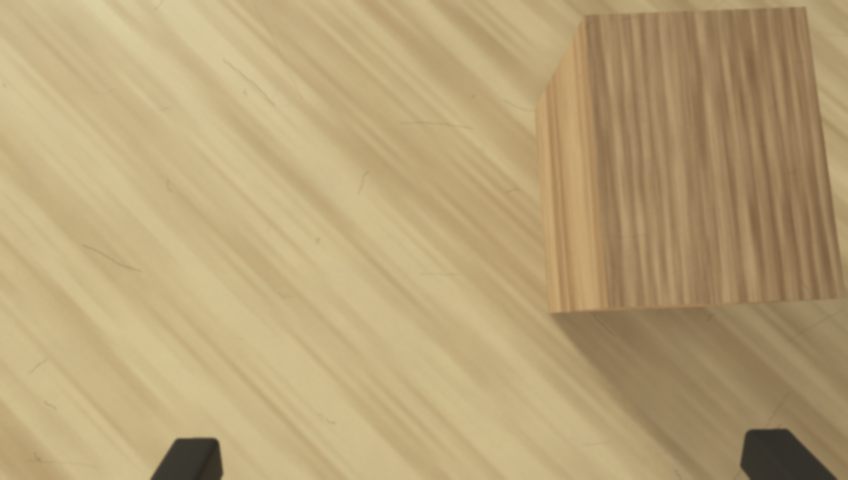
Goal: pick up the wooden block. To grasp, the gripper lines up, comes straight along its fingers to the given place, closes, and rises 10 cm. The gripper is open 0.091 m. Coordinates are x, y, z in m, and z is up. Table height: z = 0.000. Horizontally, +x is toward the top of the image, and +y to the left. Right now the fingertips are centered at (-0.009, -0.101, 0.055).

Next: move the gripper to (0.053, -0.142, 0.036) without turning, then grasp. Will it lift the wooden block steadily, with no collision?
Yes
